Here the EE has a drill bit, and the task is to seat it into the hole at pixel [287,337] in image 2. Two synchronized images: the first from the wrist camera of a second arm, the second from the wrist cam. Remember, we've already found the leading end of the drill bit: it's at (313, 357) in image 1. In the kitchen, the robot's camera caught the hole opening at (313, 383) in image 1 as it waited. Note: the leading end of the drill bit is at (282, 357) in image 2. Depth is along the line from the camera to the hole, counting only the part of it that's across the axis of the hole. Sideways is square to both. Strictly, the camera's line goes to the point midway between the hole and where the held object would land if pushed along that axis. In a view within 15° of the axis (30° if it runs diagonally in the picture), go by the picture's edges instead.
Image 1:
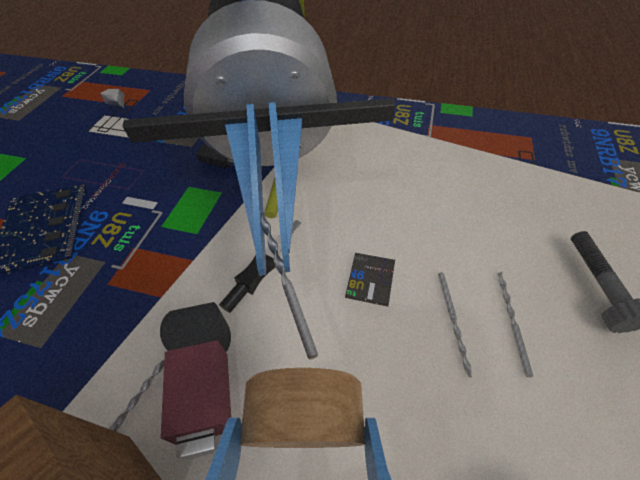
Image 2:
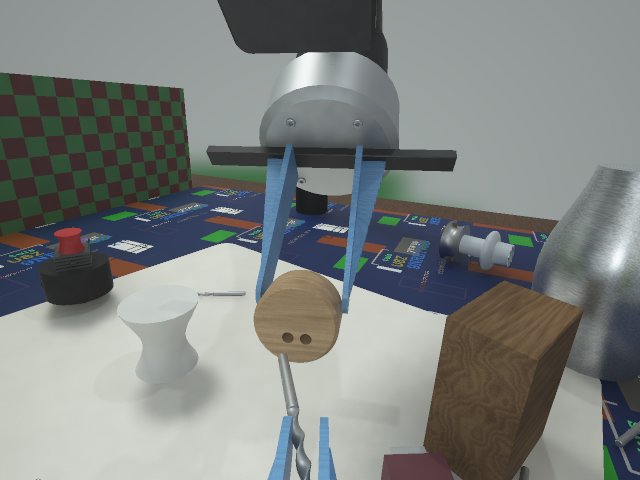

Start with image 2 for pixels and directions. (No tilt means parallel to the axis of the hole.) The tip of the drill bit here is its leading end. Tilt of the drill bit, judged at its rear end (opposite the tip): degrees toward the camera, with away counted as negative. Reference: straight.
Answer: 9°
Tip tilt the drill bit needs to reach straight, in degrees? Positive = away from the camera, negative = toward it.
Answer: -9°
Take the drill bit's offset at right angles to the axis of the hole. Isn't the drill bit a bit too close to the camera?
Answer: No
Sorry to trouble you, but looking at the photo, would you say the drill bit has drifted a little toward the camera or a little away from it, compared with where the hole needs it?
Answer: away
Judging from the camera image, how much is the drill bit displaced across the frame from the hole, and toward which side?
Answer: 1.3 mm toward the right
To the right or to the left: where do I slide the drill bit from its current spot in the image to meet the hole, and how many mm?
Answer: To the left, 1.3 mm
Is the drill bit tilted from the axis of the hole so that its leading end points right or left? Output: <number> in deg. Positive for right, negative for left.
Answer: -19
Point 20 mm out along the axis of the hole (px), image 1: (314, 320)
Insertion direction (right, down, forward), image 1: [0.00, 0.84, -0.54]
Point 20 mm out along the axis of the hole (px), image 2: (273, 369)
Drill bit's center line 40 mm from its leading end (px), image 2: (299, 443)
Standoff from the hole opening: 8.4 mm
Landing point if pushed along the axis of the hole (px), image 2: (288, 344)
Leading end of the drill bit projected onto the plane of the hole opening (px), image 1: (313, 385)
